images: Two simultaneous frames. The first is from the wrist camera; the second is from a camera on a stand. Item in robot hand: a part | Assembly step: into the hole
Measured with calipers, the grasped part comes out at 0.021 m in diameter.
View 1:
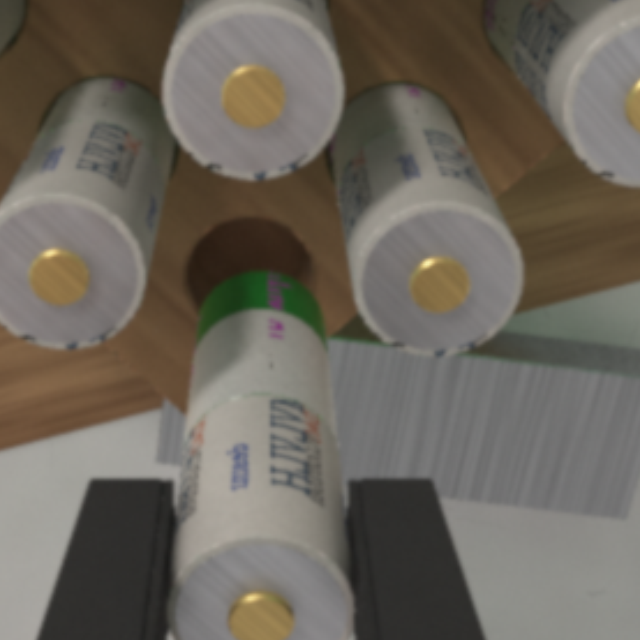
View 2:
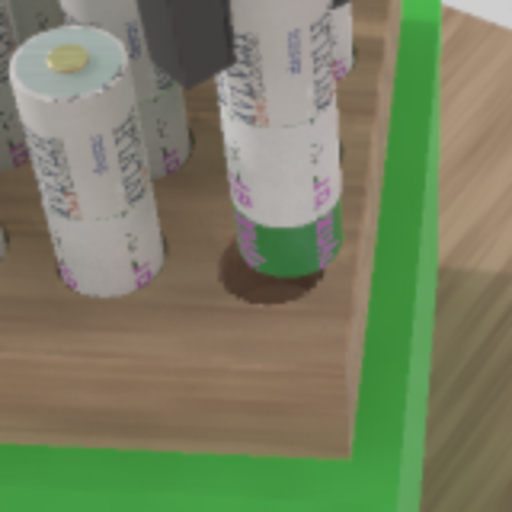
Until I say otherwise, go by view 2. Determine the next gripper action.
Move the part 4.3 mm left and 2.9 mm away from the camera. Then push it straight in.
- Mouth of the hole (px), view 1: (249, 277)
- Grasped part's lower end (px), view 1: (261, 328)
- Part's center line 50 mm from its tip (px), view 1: (261, 508)
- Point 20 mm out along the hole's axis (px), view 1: (248, 331)
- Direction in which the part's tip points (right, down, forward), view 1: [0.00, -0.39, 0.92]
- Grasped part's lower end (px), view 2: (290, 239)
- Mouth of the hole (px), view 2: (271, 262)
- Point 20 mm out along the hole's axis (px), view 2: (264, 193)
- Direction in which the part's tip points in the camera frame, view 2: [-0.03, 0.68, 0.74]
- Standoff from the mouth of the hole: 9.4 mm
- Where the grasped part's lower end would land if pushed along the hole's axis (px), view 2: (293, 270)
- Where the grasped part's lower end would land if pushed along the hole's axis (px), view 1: (261, 303)
